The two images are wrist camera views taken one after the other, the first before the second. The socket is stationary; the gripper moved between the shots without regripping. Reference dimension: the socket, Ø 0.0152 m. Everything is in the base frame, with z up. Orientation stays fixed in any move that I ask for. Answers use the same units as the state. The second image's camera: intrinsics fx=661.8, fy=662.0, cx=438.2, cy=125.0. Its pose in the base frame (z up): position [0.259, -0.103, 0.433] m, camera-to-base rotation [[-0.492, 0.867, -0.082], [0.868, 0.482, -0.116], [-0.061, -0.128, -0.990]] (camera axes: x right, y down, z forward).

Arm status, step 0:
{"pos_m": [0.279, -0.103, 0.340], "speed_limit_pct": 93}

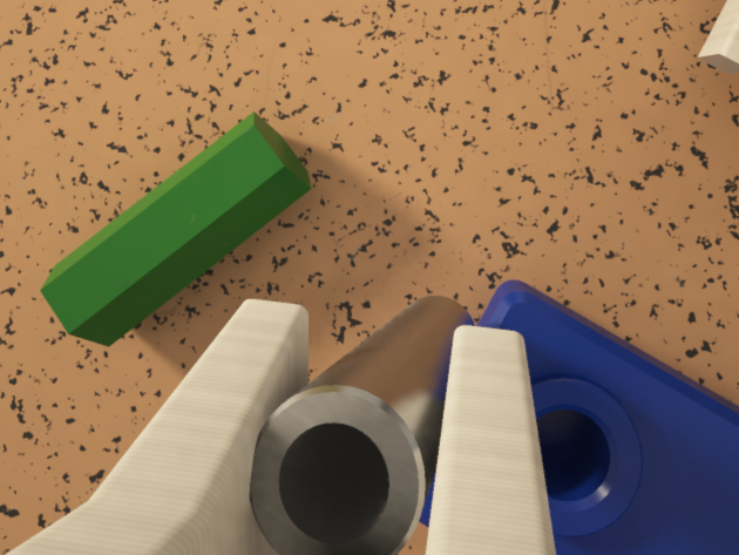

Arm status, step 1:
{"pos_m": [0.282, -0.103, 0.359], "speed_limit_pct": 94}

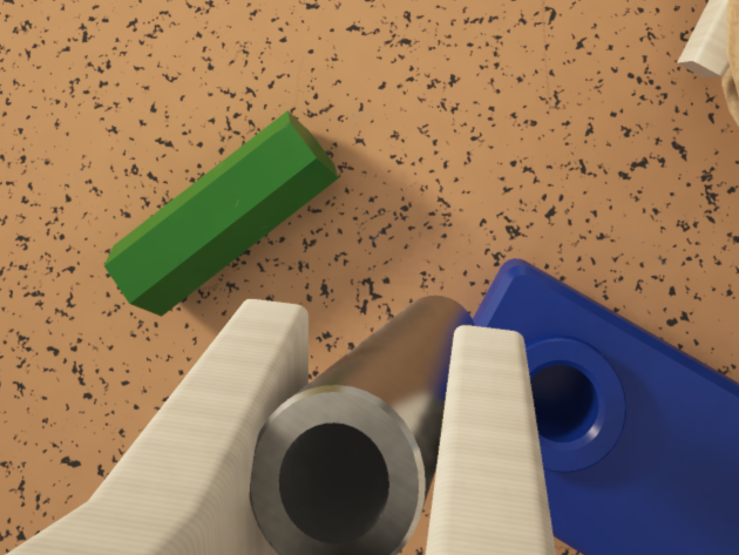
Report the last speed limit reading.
94%

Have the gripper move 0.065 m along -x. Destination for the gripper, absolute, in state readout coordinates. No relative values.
[0.217, -0.103, 0.359]
